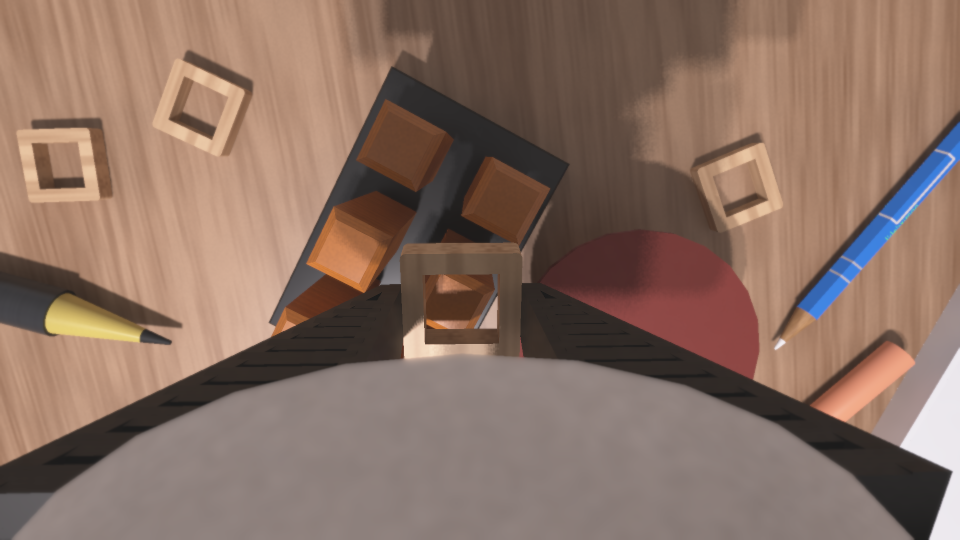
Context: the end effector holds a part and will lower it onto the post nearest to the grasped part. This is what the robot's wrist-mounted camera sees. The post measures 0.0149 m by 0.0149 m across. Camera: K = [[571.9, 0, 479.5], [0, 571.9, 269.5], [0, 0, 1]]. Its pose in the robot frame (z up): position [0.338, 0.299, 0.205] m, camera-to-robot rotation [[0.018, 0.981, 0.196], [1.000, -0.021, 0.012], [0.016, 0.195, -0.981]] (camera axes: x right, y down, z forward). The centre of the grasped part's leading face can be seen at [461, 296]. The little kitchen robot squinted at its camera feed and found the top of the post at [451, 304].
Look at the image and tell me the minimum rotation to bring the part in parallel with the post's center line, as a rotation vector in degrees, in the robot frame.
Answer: [1, -9, 0]
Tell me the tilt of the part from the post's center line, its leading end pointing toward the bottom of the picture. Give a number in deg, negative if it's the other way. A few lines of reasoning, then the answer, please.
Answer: Leading end at [461, 296]
10 mm back along its center line: [461, 315]
If it were straight, that would be at [460, 308]
The difference has a component of 7.4 px toward the bottom of the picture
At about 4.89 px/mm, that's 7.4 / 4.89 = 1.5 mm
Its tail end leans asin(1.5 / 10) = 9° that way, so its leading end points toward the top of the picture
Answer: -9
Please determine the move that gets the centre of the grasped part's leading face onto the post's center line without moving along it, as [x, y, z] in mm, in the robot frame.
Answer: [4.2, -2.5, 0.0]
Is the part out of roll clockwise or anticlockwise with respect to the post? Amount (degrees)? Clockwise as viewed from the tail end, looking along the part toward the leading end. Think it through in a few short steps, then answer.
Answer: Across its leading end, its midline runs from [405, 296] to [517, 295]
Matched to the post, that would run from [410, 271] to [510, 319]
So it's rolled about 28° anticlockwise
Answer: Anticlockwise, 28°
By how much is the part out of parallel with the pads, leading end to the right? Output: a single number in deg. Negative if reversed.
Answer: 0
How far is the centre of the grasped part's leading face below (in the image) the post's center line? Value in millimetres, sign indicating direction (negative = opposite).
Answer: -4.2
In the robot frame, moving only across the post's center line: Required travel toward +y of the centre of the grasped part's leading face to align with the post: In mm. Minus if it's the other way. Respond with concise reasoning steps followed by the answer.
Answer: Move to the right ≈ -2.5 mm, along [0.02, 1.00, 0.00]
Move toward the bottom of the picture ≈ 4.2 mm, along [1.00, -0.02, 0.00]
y: -2.5 × 1.0 + 4.2 × -0.02 = -2.6 mm
Answer: -2.6
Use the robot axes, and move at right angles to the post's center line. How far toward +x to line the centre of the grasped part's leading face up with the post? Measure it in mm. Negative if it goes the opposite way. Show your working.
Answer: Move to the right ≈ -2.5 mm, along [0.02, 1.00, 0.00]
Move toward the bottom of the picture ≈ 4.2 mm, along [1.00, -0.02, 0.00]
x: -2.5 × 0.02 + 4.2 × 1.0 = 4.2 mm
Answer: 4.2
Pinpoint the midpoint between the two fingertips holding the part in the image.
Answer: [461, 305]
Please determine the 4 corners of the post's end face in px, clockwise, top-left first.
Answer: [441, 273], [483, 295], [461, 335], [419, 314]
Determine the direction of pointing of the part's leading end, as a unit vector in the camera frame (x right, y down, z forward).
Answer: [-0.03, -0.34, 0.94]
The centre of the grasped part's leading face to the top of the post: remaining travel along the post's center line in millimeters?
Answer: Hard to tell when looking along the axis: probably 5 to 19 mm. A side view would help.
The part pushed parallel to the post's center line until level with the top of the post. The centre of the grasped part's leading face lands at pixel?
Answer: [462, 286]
